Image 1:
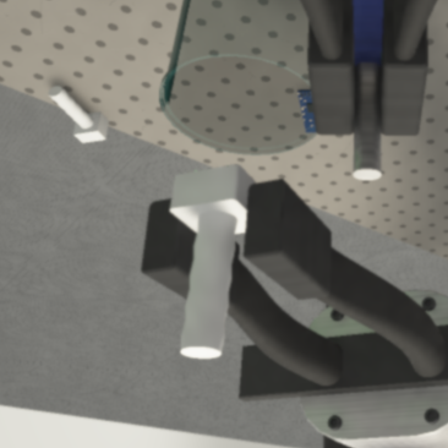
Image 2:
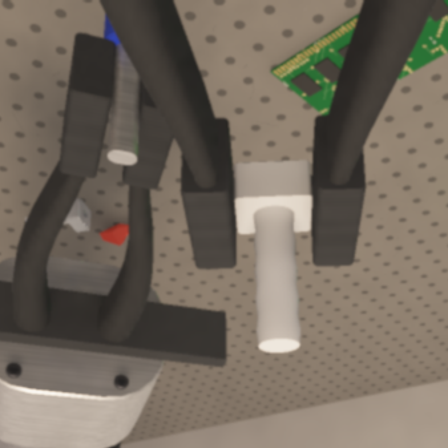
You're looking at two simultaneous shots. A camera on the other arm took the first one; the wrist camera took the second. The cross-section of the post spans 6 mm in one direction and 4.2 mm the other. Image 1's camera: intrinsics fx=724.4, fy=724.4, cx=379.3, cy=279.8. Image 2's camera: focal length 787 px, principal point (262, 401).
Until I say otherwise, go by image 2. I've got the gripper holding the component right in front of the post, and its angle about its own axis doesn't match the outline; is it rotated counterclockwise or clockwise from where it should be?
It's rotated 20° counterclockwise from where it should be.

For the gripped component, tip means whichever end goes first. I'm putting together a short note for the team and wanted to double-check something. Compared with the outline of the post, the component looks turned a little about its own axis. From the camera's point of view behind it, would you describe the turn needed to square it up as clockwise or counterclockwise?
Clockwise

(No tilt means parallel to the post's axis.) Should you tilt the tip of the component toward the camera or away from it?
away

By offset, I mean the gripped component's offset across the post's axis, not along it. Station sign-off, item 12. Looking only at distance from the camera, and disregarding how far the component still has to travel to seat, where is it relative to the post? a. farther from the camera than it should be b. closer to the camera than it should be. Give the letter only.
a

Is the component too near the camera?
No

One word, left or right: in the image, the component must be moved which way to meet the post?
left

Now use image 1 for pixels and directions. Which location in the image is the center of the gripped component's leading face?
(222, 184)

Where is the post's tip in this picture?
(367, 174)

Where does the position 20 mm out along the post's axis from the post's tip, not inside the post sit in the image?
(366, 260)

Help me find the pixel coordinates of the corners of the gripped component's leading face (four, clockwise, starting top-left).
(173, 173), (239, 162), (269, 195), (207, 204)

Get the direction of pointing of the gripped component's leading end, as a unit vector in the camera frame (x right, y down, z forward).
[0.03, -0.92, 0.40]

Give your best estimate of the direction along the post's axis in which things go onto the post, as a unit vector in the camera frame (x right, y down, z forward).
[0.00, -0.93, 0.37]

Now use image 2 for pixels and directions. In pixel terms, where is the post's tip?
(122, 157)

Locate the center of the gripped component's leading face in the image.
(272, 180)

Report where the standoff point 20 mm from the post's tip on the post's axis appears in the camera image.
(117, 242)

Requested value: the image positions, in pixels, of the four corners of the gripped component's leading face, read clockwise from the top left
(233, 161), (310, 158), (308, 197), (237, 200)

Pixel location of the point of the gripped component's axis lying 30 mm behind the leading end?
(277, 308)

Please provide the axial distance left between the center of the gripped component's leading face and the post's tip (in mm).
1 mm

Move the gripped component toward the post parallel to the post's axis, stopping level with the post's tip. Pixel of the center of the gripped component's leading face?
(272, 176)

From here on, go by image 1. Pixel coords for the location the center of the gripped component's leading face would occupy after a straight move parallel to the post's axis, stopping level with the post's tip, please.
(223, 181)

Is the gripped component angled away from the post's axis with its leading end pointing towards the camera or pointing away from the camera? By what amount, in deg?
away, 1°

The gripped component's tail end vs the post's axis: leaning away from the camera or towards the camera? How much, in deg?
towards, 1°
